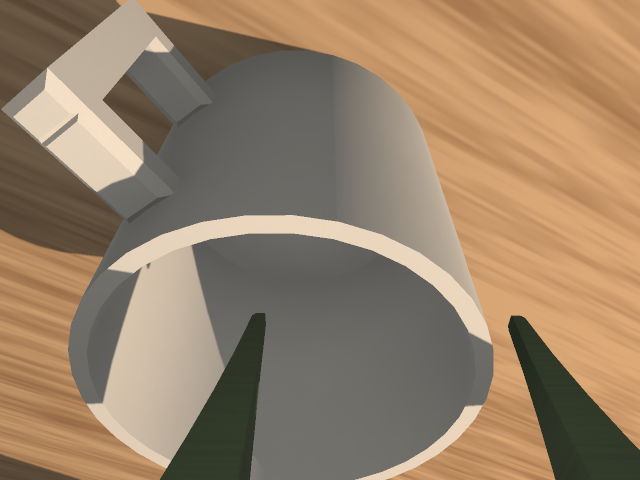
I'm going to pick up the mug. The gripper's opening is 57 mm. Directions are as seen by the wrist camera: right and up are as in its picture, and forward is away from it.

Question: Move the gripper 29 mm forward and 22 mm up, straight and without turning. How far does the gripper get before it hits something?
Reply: All the way

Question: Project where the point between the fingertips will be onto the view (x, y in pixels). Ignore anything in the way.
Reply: (375, 228)
